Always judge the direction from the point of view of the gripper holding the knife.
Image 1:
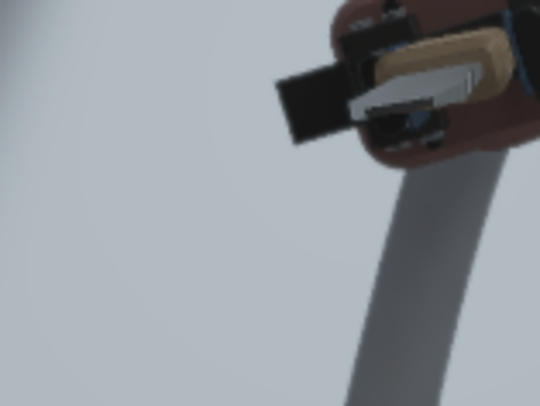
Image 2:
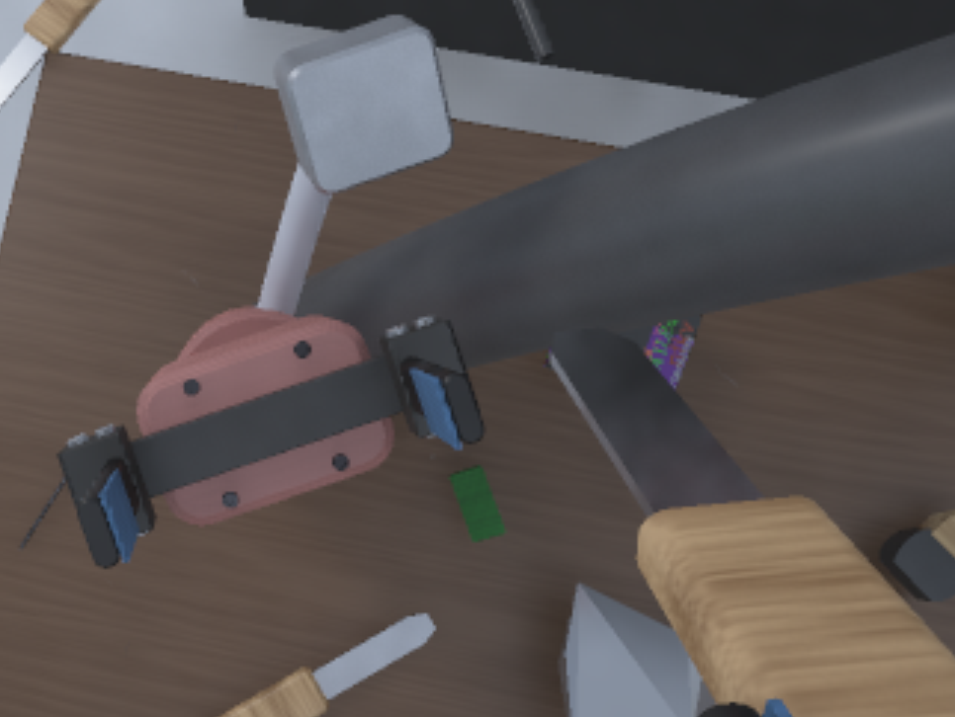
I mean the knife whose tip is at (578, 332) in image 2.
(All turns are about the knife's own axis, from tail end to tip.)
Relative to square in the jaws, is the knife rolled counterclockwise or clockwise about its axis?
Counterclockwise

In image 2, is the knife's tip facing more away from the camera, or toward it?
Away

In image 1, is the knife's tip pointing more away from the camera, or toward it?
Toward
